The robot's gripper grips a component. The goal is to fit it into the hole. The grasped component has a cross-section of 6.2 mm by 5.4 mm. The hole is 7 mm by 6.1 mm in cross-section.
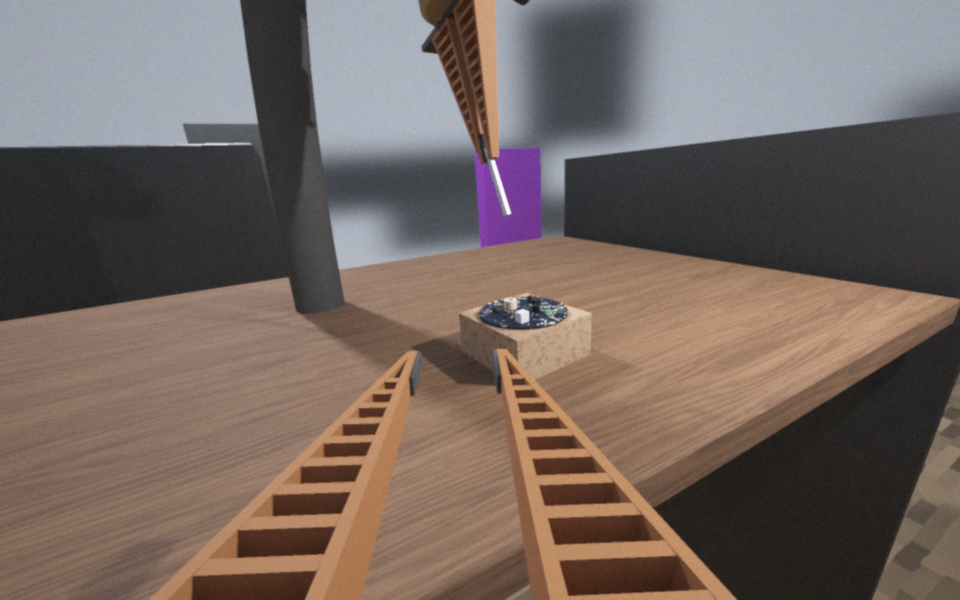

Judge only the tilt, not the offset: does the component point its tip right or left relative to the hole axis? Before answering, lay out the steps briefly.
Tip at (507, 215)
50 mm back along its center line: (490, 161)
If it were straight, that would be at (505, 154)
The difference has a component of 14.9 px left
At about 1.17 px/mm, that's 14.9 / 1.17 = 12.7 mm
Its top leans asin(12.7 / 50) = 15° that way, so its tip points right
Answer: right
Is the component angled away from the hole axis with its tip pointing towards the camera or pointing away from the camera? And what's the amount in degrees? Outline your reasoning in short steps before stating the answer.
If it were straight, the component would be seen about 85° from end-on
It's seen about 102° from end-on
Its top leans 102 - 85 = 17° away from the camera, so its tip points towards the camera
Answer: towards, 17°
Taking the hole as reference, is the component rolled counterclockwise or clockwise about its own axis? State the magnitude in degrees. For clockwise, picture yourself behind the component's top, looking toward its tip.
Can't tell exactly from this view: probably between 26° clockwise and 39° counterclockwise. A closer look or another angle would help.
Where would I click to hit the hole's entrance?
(510, 299)
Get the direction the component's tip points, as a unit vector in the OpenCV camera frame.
[0.29, 0.96, -0.02]
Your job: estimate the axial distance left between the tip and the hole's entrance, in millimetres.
78.0 mm
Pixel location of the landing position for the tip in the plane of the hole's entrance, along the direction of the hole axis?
(510, 299)
